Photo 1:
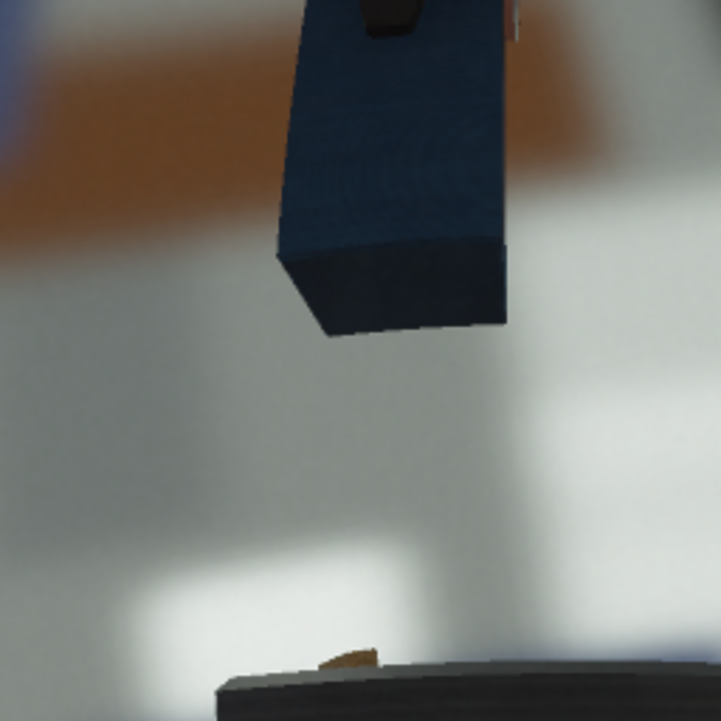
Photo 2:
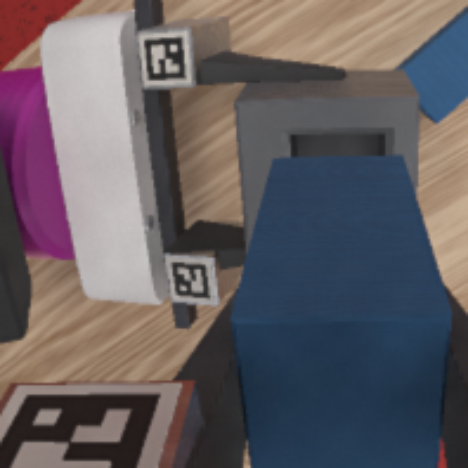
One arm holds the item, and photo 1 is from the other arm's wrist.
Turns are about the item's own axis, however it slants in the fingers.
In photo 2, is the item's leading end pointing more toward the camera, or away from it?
away
